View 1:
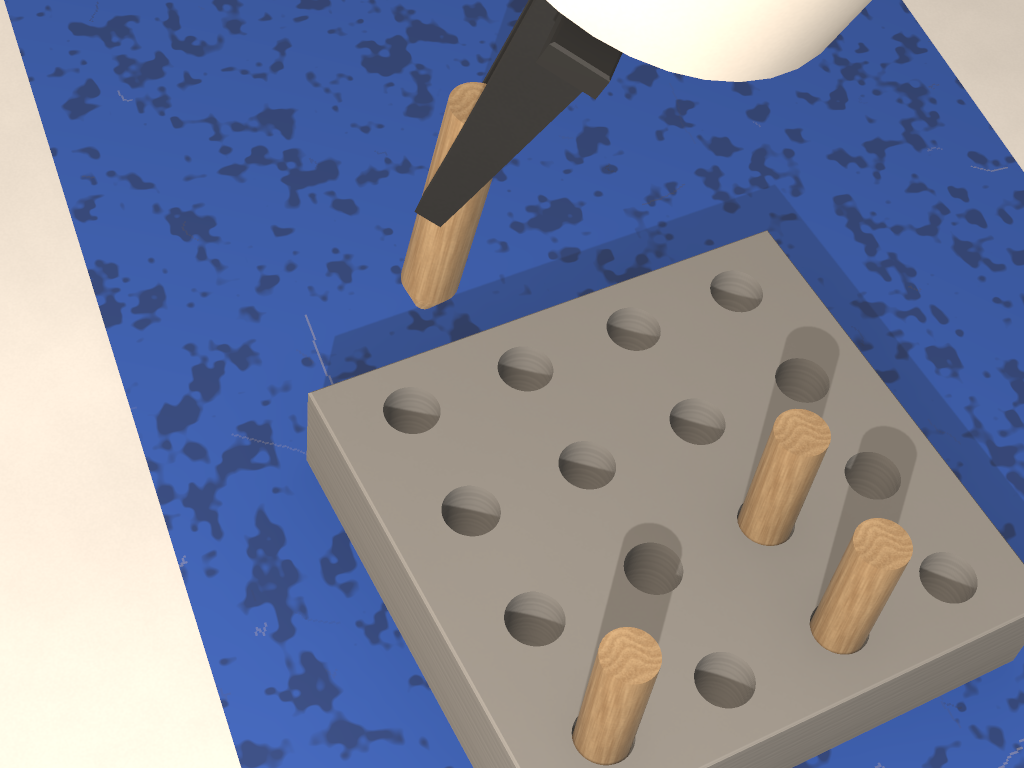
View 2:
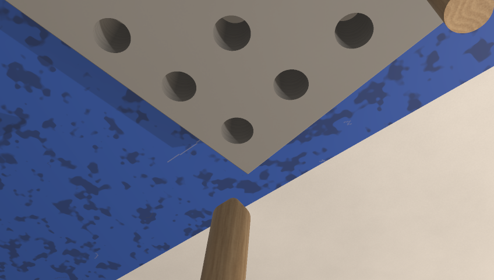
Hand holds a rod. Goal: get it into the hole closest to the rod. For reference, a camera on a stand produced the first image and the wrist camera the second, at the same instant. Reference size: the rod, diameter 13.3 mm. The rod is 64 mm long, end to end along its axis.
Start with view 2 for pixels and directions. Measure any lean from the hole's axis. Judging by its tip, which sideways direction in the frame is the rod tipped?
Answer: Right
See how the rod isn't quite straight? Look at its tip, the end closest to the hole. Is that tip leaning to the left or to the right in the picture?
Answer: Right
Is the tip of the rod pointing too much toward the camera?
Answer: No
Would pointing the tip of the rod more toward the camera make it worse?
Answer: No
